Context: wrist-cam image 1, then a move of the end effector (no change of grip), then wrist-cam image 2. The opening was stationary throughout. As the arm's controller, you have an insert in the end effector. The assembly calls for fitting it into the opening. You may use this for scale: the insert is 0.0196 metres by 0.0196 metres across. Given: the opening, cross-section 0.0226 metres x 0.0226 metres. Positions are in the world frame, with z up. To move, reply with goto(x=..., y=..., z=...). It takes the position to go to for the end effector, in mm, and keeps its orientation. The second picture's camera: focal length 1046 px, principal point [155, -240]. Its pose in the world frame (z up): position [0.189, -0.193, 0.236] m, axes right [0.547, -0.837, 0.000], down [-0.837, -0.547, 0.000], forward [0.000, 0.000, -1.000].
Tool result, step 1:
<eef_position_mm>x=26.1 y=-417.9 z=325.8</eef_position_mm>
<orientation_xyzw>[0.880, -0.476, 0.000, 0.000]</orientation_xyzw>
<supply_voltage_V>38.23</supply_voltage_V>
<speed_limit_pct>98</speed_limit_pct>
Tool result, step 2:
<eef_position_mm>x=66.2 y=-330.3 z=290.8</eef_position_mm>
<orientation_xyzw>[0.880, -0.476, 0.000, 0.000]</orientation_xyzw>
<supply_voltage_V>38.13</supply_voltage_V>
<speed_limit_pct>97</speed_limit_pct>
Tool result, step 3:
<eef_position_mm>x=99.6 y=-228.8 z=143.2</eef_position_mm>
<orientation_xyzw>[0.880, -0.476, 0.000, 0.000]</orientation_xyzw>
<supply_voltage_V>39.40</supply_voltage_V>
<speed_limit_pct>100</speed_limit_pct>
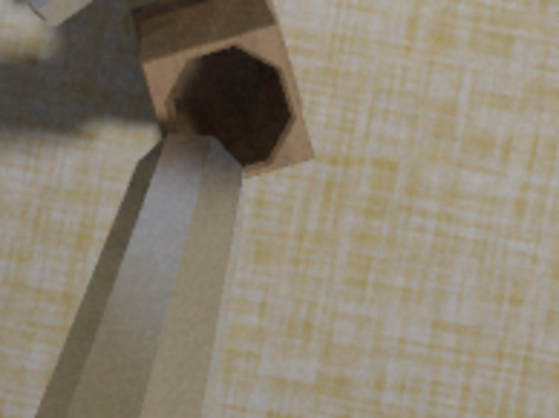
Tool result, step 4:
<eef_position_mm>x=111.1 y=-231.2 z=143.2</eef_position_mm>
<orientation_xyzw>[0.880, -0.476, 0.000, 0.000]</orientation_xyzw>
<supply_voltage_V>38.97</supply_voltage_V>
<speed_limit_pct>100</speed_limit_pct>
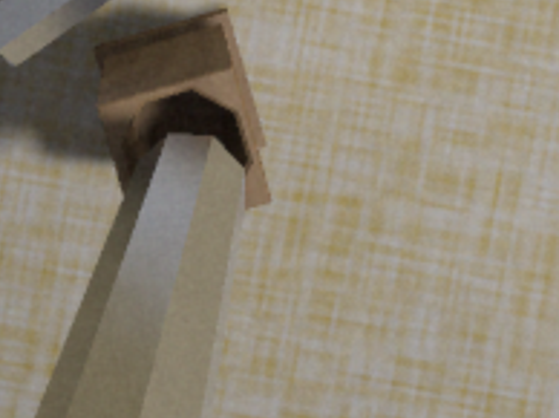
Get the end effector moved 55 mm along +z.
goto(x=111.1, y=-231.2, z=198.2)

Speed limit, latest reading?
100%
